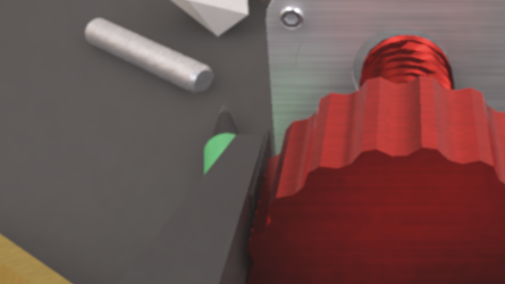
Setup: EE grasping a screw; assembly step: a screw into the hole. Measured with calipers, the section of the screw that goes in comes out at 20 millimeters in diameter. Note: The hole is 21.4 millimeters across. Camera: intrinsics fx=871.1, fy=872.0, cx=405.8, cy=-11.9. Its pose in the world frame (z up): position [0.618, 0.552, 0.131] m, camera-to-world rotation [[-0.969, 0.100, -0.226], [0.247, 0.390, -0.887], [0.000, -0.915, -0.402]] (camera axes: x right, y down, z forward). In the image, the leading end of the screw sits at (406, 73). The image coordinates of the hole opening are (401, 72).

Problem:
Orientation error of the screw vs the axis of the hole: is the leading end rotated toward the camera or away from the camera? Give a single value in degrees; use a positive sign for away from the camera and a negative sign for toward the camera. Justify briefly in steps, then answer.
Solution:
Leading end at (406, 73)
50 mm back along its center line: (406, 229)
If it were straight, that would be at (406, 227)
The difference has a component of 2.2 px away from the camera
At about 5.02 px/mm, that's 2.2 / 5.02 = 0.4 mm
Its tail end leans asin(0.4 / 50) = 0° that way
Final answer: 0

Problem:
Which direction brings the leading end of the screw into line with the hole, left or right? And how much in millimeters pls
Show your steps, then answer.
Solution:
Leading end at (406, 73), hole at (401, 72)
Gap along the axis ≈ 1.4 mm
Pushed straight in, it lands at (406, 70)
Its miss has a component of 4.7 px right
Scale that way ≈ 4.66 px/mm
Offset = 4.7 / 4.66 = 1.0 mm
Final answer: Left, 1.0 mm

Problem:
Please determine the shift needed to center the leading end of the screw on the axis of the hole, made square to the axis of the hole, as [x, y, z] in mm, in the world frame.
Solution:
[1.0, -0.3, -0.4]

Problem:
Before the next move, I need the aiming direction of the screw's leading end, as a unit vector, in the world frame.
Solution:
[-0.25, -0.97, 0.01]

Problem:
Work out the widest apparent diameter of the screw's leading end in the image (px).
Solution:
85 px

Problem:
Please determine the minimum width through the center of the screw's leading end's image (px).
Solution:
74 px

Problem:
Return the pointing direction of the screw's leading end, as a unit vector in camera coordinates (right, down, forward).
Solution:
[0.00, -0.41, 0.91]

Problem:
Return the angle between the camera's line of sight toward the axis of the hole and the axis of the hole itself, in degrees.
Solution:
29 degrees

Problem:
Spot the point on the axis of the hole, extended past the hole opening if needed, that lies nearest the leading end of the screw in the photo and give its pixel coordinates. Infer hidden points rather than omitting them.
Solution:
(401, 75)

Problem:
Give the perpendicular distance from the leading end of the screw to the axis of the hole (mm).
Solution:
1.1 mm

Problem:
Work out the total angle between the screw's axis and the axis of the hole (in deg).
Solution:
1 degree
